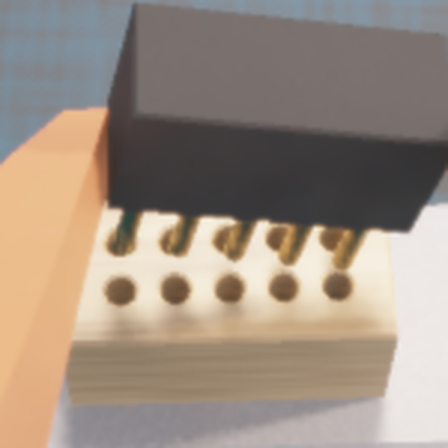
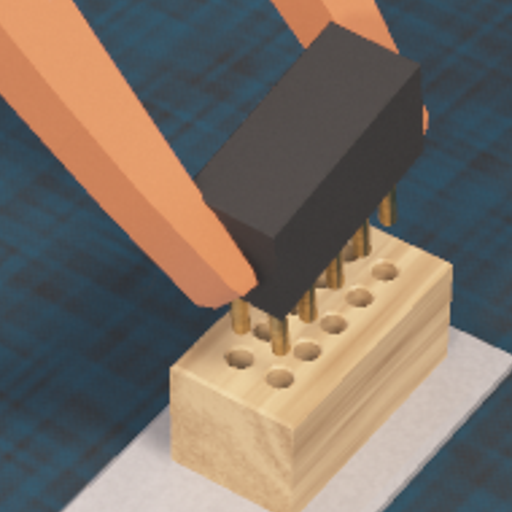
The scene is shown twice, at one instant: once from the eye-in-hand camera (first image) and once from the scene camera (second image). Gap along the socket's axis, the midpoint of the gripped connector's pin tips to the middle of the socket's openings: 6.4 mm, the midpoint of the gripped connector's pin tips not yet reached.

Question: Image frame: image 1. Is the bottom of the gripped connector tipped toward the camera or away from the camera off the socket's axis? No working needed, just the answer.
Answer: Toward

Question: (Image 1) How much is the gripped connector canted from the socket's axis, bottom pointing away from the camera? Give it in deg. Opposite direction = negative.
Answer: -2.9

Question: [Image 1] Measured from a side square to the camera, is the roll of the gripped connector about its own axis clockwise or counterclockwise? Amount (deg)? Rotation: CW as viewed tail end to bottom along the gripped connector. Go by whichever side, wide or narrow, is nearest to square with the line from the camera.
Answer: Counterclockwise, 20.8°

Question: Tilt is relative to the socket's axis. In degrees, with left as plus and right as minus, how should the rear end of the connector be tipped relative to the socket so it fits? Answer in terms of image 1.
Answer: +10.7°
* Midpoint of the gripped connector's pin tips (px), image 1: [233, 228]
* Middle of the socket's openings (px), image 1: [228, 263]
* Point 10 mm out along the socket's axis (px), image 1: [230, 213]
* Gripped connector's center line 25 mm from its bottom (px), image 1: [296, 73]
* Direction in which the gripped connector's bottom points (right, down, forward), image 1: [-0.22, 0.55, 0.81]
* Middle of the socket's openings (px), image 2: [313, 312]
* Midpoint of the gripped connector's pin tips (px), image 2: [315, 272]
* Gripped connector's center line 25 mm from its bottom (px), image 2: [302, 126]
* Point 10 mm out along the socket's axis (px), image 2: [315, 245]
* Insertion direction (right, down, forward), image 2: [0.02, 0.76, 0.65]
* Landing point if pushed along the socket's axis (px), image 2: [314, 315]
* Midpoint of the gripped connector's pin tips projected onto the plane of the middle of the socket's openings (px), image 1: [231, 260]

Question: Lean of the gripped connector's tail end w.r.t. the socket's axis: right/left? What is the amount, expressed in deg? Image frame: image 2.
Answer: Left, 4.1°

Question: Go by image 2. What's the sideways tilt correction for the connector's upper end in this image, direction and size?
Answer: Right, 4.1°
